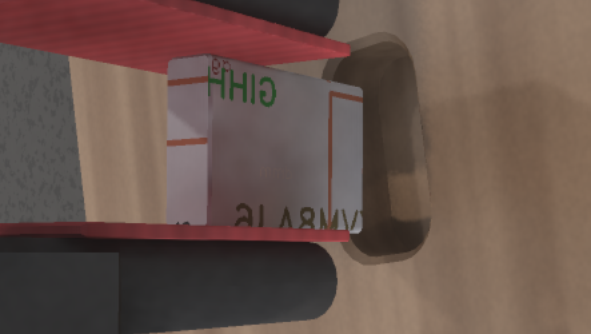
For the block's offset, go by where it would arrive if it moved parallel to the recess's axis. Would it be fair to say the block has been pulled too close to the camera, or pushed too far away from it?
pushed

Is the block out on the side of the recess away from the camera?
Yes

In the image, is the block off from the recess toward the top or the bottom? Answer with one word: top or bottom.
bottom

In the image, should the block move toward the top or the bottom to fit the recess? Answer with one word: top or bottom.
top

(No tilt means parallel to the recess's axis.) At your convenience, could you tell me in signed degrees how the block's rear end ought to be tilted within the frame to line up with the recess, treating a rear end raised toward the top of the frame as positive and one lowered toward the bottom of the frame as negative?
-4°

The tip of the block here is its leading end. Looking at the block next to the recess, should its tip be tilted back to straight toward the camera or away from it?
Its tip should be tilted back toward the camera.

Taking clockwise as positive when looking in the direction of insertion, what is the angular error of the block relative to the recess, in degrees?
7°
